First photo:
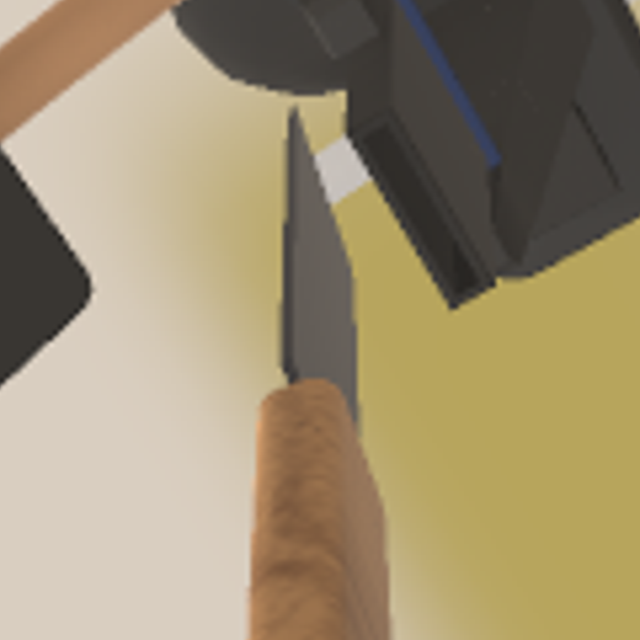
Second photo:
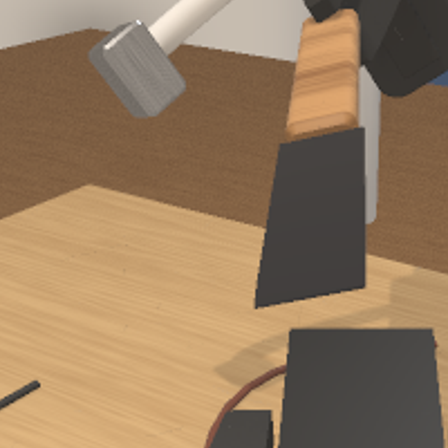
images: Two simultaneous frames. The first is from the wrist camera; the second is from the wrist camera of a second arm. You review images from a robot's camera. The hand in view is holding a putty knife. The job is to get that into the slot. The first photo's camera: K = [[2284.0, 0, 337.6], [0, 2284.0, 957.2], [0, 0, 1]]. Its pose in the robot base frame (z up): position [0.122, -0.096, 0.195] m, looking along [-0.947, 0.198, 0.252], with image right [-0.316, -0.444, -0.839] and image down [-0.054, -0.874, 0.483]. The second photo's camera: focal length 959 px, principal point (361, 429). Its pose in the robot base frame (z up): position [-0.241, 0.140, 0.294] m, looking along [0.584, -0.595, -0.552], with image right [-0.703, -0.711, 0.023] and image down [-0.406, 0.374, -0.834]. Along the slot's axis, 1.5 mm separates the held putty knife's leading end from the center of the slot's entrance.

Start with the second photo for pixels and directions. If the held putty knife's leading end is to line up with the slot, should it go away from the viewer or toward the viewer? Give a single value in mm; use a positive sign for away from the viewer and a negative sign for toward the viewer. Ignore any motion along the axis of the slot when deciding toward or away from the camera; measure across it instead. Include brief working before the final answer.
The second photo: tip at (309, 297), slot at (361, 341)
The first photo: tip at (321, 187), slot at (422, 212)
Let g be the gap along the axis, d the offset away from the second photo's camera, and s the offset to the right in the second photo
s ≈ -9.5 mm
In the second photo it looks 7.7 mm out along the axis: 0.58 g - 0.81 d - 0.04 s = 7.7
In the first photo it looks -11.8 mm across the axis (right is positive): 0.85 d + 0.52 s = -11.8
Solving: g = 1.3 mm, d = -8.1 mm
Answer: 8.1
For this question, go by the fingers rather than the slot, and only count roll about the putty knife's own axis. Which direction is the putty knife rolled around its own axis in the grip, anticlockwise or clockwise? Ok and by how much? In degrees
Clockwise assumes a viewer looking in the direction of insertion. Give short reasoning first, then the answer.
Across its tip, its midline runs from (254, 307) to (365, 286)
Square in the fingers, that would run from (263, 323) to (357, 270)
So it's rolled about 20° anticlockwise
Answer: Anticlockwise, 20 degrees
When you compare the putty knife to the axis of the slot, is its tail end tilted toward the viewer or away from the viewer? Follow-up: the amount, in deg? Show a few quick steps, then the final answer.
Tip at (309, 297)
50 mm back along its center line: (319, 176)
If it were straight, that would be at (319, 169)
The difference has a component of 7.3 px away from the viewer
At about 4.32 px/mm, that's 7.3 / 4.32 = 1.7 mm
Its tail end leans asin(1.7 / 50) = 2° that way, so its tip points toward the viewer
Answer: Away, 2 degrees
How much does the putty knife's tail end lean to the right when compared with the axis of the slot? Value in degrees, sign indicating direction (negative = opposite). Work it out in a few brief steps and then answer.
Tip at (309, 297)
50 mm back along its center line: (319, 176)
If it were straight, that would be at (319, 169)
The difference has a component of 0.2 px to the right
At about 4.65 px/mm, that's 0.2 / 4.65 = 0.0 mm
Its tail end leans asin(0.0 / 50) = 0° that way
Answer: 0
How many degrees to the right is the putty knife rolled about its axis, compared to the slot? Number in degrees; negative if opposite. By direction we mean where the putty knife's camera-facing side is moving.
-12
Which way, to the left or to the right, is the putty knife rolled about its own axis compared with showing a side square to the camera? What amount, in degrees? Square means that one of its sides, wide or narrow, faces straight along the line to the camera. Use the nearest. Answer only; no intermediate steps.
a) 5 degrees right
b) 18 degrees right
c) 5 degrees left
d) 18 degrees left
d
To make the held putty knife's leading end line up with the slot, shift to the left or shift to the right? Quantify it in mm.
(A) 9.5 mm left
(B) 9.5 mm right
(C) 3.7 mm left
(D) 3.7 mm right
B
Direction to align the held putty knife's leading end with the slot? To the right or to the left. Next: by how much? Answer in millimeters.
Right, 9.5 mm
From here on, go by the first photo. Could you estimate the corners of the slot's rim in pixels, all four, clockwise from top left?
(361, 138), (386, 123), (480, 283), (455, 297)
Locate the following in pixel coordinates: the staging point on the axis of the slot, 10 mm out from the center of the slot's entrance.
(422, 244)
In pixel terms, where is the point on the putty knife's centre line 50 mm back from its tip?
(322, 362)
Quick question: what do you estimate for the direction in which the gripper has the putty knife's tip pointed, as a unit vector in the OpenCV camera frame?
[-0.01, -0.62, 0.79]
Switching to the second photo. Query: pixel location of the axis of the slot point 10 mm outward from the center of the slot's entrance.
(361, 310)
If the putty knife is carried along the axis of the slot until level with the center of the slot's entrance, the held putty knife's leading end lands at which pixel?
(309, 301)
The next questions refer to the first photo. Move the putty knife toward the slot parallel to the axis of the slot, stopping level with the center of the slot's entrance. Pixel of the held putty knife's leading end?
(322, 182)
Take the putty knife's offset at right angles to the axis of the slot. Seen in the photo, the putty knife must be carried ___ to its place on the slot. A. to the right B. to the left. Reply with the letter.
A
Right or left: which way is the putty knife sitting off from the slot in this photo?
left
